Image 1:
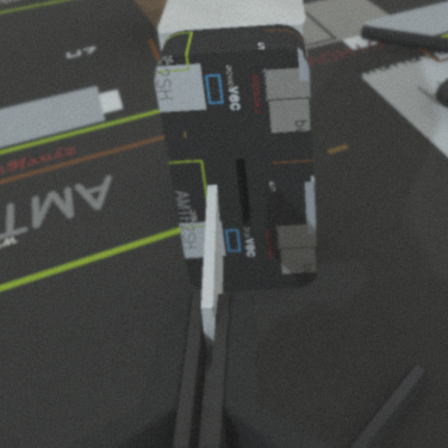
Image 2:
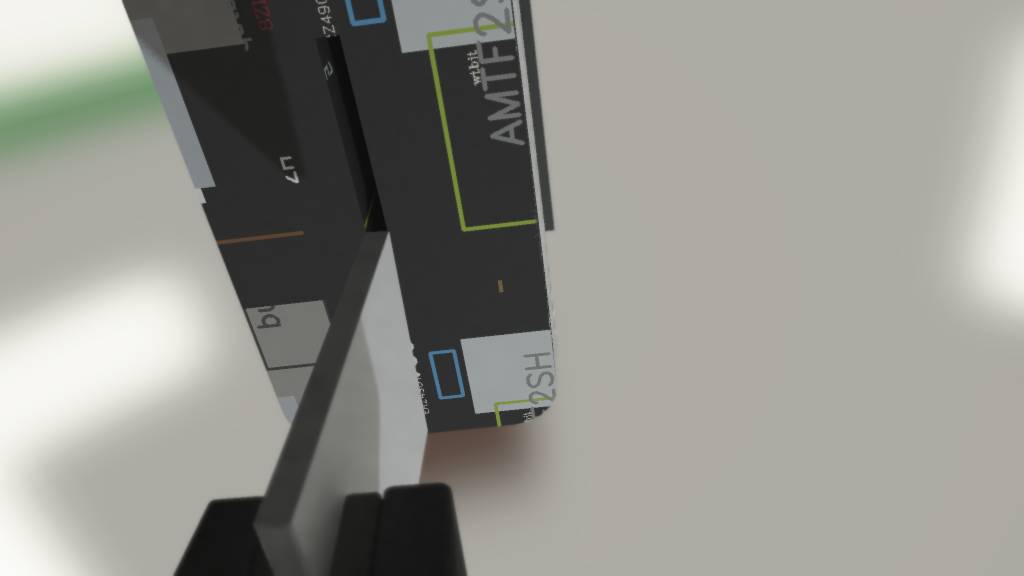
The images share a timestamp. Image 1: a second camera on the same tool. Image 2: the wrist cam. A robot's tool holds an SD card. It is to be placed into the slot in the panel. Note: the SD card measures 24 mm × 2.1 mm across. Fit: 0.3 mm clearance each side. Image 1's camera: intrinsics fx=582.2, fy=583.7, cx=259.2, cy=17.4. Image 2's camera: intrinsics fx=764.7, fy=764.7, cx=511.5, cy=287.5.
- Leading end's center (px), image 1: [215, 224]

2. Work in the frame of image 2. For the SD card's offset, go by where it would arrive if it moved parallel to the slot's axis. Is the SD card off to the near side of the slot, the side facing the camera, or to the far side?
far
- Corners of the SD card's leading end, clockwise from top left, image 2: [365, 231], [389, 230], [427, 428], [408, 429]
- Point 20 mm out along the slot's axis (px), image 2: [320, 232]
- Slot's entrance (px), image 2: [354, 145]

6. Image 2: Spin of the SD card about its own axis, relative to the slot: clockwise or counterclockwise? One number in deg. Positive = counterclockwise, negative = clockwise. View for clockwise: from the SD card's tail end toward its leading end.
-2.4

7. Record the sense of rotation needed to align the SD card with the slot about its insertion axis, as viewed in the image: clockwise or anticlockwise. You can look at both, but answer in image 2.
anticlockwise
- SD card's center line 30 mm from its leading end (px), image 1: [211, 341]
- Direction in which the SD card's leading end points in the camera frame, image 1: [-0.05, -0.42, 0.90]
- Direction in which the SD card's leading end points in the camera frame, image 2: [0.03, -0.55, 0.83]
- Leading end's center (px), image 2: [399, 338]
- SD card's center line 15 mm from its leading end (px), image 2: [371, 452]
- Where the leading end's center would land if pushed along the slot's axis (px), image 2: [419, 226]
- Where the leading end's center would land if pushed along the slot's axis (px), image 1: [221, 163]
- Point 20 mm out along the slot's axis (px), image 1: [241, 249]

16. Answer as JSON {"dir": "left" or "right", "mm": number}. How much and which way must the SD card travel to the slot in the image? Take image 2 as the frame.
{"dir": "left", "mm": 9.6}

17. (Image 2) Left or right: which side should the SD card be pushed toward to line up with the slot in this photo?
left
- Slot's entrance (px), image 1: [243, 194]
